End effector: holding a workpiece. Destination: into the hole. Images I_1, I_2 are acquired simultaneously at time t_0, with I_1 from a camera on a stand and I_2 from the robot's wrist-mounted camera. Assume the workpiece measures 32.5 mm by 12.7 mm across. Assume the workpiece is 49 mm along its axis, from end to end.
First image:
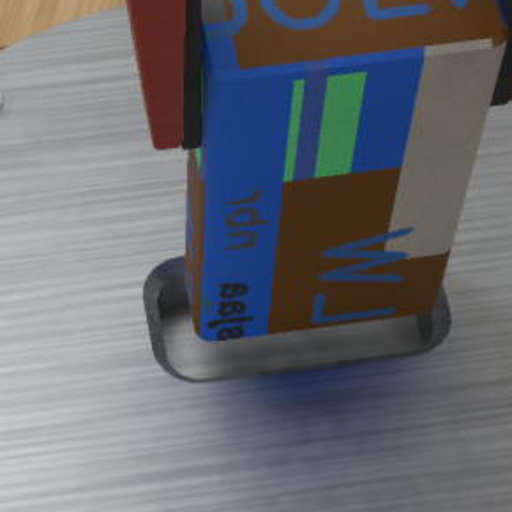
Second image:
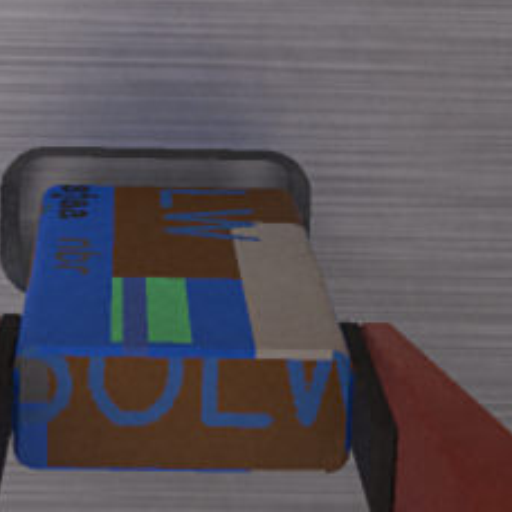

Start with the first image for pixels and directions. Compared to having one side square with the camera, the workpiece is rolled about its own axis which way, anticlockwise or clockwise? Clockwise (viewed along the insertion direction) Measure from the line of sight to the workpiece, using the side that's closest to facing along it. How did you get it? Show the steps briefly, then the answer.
Across its leading end, its midline runs from (194, 306) to (424, 276)
Square to the camera, that would run from (193, 276) to (426, 306)
So it's rolled about 18° anticlockwise
Final answer: anticlockwise

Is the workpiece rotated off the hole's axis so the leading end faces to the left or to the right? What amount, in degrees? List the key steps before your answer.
Leading end at (309, 291)
30 mm back along its center line: (332, 136)
If it were straight, that would be at (333, 135)
The difference has a component of 1.3 px to the left
At about 8.62 px/mm, that's 1.3 / 8.62 = 0.2 mm
Its back end leans asin(0.2 / 30) = 0° that way
Final answer: 0°

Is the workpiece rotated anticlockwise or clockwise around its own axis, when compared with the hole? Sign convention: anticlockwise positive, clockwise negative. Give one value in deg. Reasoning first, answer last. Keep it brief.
Across its leading end, its midline runs from (194, 306) to (424, 276)
Matched to the hole, that would run from (194, 306) to (424, 276)
So it's rolled about 0°
Final answer: 0

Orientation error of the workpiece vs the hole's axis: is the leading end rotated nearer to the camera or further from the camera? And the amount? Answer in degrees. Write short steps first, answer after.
If it were straight, the workpiece would be seen about 37° from end-on
It's seen about 36° from end-on
Its back end leans 37 - 36 = 1° nearer to the camera, so its leading end points further from the camera
Final answer: further, 1°

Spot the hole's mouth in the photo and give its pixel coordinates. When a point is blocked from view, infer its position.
(296, 305)

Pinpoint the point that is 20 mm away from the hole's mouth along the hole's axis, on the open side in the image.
(310, 208)

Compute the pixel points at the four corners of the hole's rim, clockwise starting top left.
(152, 271), (415, 238), (442, 339), (172, 374)

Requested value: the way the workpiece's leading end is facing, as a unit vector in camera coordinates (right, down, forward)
[0.01, 0.40, 0.91]

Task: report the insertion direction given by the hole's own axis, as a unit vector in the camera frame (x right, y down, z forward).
[0.01, 0.41, 0.91]

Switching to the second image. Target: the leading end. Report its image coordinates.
(167, 232)

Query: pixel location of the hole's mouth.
(155, 224)

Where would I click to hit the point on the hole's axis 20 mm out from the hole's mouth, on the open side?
(160, 284)

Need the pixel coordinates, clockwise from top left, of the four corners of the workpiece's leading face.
(47, 188), (290, 192), (286, 276), (45, 272)

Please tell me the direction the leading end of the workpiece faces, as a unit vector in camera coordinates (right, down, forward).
[-0.02, -0.18, 0.98]

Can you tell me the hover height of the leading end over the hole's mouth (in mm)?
2.7 mm

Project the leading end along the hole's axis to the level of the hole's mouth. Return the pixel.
(167, 225)

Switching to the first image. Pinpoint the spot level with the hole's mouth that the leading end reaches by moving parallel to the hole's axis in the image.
(307, 303)
